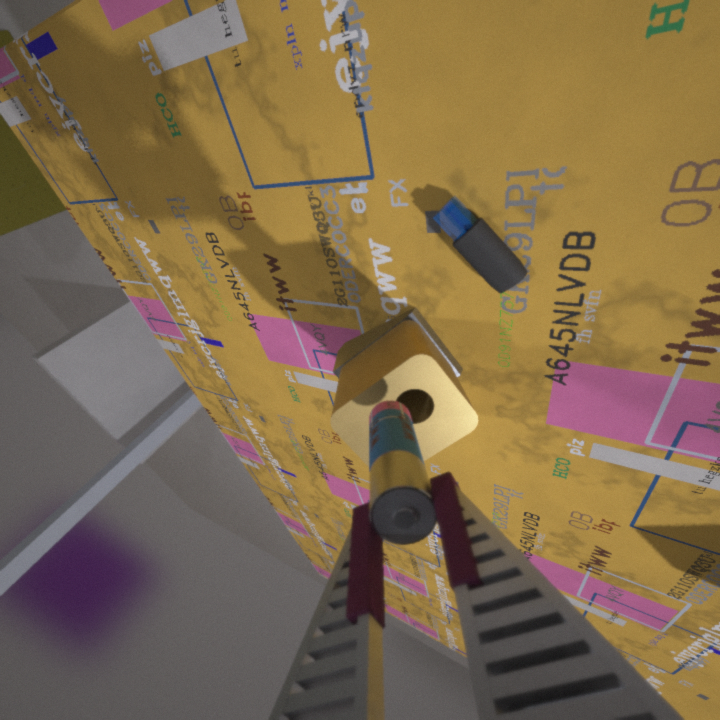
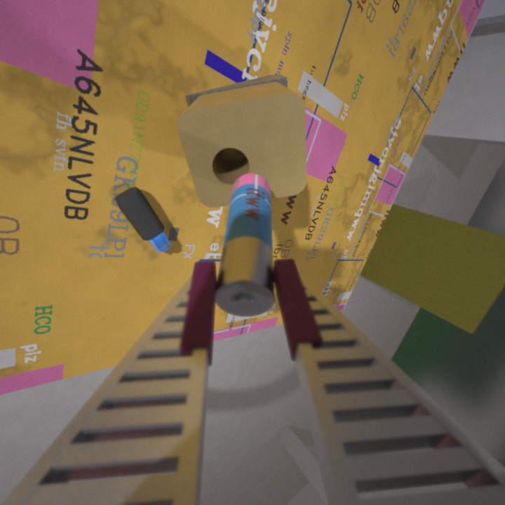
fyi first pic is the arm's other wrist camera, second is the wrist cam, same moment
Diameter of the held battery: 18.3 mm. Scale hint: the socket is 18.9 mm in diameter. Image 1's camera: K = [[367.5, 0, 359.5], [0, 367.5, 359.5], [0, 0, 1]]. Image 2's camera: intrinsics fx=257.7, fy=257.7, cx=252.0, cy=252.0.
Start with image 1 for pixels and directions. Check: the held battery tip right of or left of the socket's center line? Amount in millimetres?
11.8 mm left

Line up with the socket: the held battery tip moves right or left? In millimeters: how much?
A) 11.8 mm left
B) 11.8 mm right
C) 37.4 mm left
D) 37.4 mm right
B

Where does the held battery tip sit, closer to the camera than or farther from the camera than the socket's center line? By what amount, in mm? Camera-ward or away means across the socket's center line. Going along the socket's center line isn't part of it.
3.1 mm closer

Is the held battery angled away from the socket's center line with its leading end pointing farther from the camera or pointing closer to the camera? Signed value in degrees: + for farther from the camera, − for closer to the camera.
7.3

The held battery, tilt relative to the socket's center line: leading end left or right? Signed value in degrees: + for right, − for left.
-1.8

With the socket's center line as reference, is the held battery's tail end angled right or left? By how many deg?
1.8° right
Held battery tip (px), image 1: [389, 419]
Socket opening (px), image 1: [414, 406]
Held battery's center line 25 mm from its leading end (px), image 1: [393, 446]
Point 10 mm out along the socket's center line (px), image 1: [416, 417]
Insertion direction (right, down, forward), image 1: [0.03, -0.36, 0.93]
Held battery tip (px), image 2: [251, 190]
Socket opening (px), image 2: [230, 167]
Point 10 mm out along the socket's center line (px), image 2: [230, 174]
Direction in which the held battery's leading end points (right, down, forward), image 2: [0.03, -0.69, 0.73]
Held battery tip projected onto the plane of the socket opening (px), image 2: [250, 179]
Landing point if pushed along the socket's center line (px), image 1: [388, 404]

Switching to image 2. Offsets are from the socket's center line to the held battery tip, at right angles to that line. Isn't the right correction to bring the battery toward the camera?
Yes

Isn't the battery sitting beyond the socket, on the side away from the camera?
Yes
